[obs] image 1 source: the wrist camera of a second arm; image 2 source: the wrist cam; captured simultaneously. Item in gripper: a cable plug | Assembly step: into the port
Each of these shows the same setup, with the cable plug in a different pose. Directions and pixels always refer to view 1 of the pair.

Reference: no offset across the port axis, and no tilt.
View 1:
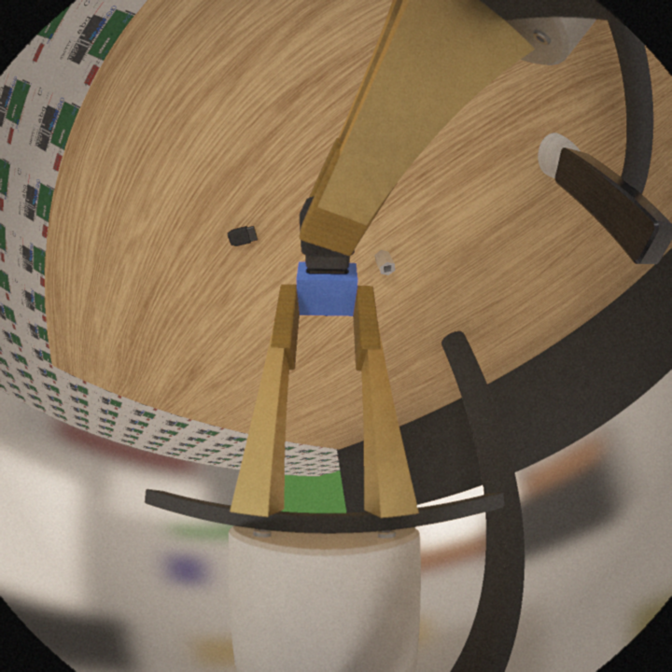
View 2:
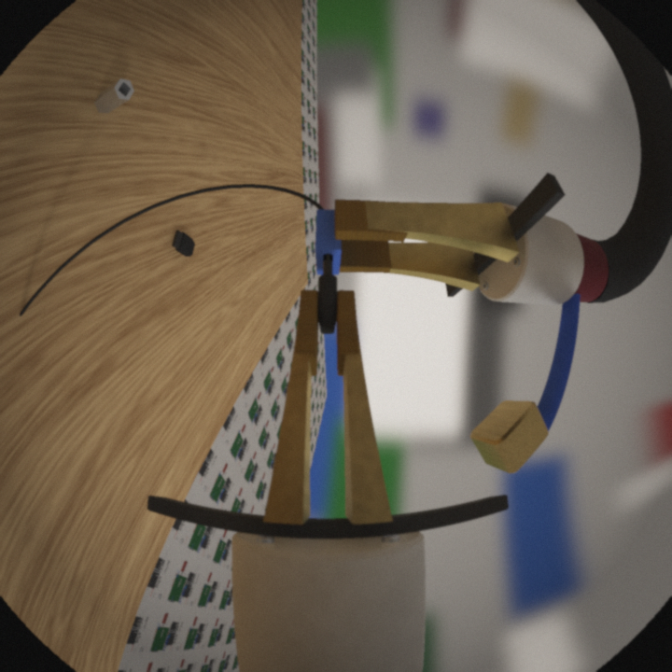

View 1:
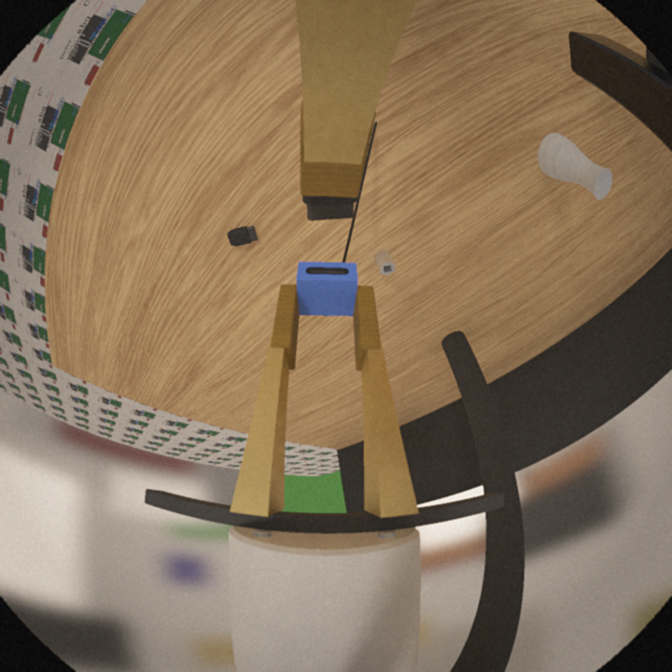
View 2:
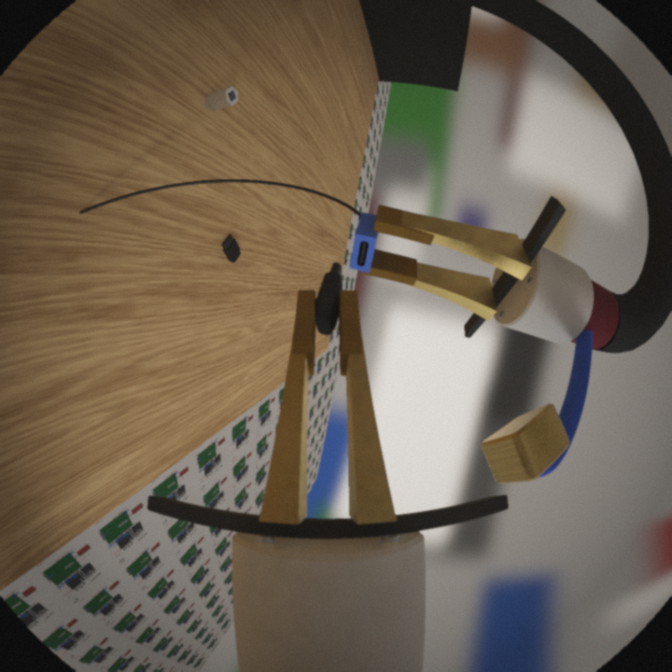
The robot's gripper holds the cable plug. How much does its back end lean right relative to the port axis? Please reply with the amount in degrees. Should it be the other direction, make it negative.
-1
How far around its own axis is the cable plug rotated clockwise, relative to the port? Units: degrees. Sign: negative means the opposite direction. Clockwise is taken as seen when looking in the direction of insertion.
-9
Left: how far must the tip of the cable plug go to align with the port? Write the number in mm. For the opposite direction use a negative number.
0.6
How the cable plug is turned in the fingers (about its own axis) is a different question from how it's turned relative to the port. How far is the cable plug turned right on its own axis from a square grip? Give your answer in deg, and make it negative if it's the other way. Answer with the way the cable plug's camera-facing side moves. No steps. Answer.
7
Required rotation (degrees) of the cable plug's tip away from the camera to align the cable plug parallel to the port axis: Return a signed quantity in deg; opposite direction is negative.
-1
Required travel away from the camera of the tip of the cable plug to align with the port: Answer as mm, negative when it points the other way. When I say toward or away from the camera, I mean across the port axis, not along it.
-9.3
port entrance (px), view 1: (327, 270)
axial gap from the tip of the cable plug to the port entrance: 21.6 mm

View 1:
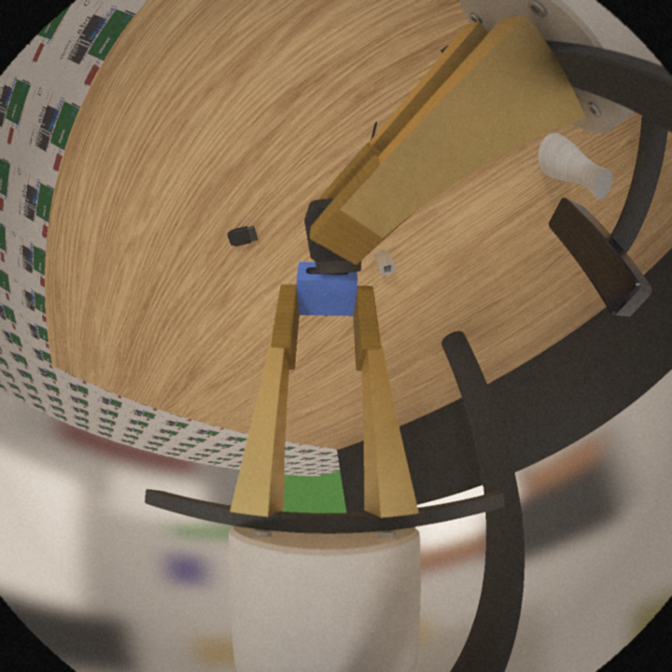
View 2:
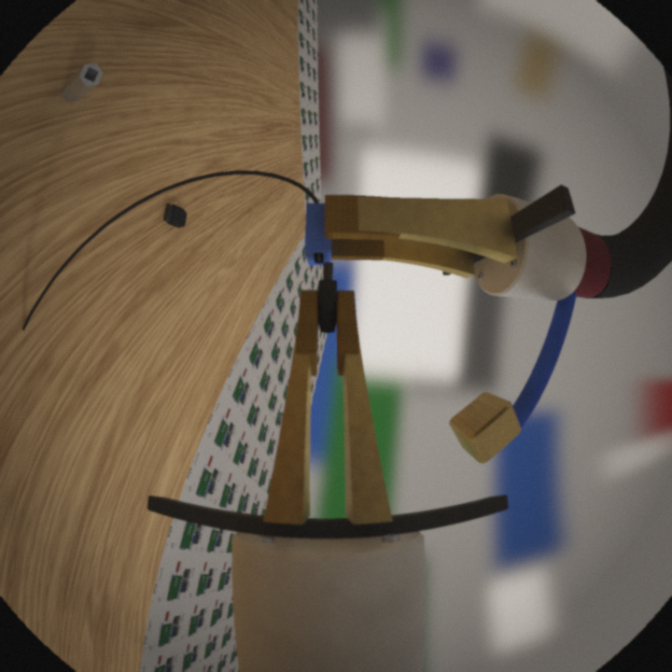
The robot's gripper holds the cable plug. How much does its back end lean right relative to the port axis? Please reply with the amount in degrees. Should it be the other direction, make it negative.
-6
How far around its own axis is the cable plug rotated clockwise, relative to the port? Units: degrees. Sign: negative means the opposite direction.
0
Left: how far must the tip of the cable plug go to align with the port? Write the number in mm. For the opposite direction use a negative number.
4.9
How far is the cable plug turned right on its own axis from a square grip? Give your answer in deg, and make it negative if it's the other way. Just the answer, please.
0
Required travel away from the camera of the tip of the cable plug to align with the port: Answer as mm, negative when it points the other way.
4.4
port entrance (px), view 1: (327, 270)
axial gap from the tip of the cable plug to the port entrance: 4.8 mm

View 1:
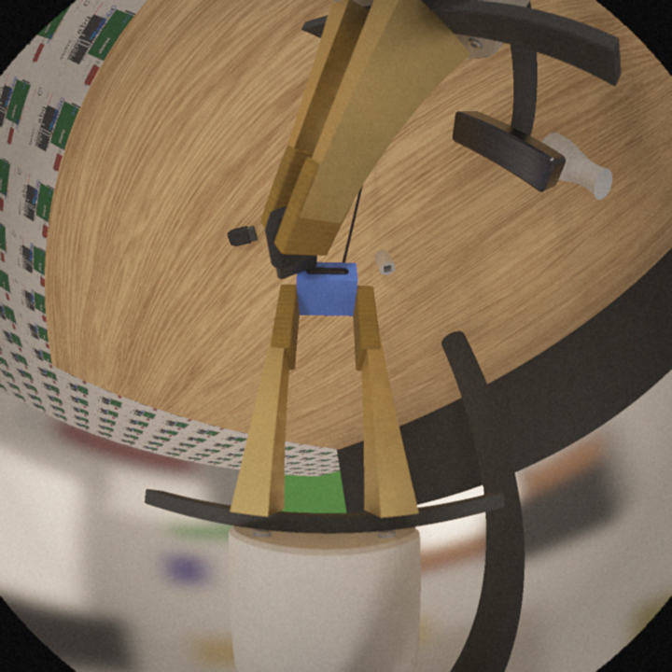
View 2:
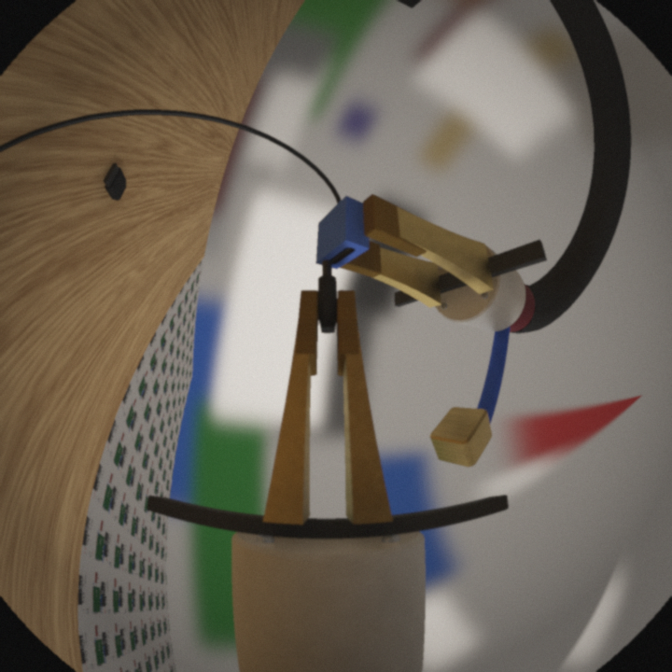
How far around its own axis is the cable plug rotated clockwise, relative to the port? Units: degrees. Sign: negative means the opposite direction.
-30
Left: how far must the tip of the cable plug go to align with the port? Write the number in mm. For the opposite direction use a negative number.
-12.9
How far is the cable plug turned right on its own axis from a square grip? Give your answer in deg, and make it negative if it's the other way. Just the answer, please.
0
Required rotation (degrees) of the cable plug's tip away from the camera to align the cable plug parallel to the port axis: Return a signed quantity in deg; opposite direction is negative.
-3
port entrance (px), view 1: (327, 270)
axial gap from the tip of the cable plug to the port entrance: 0.5 mm
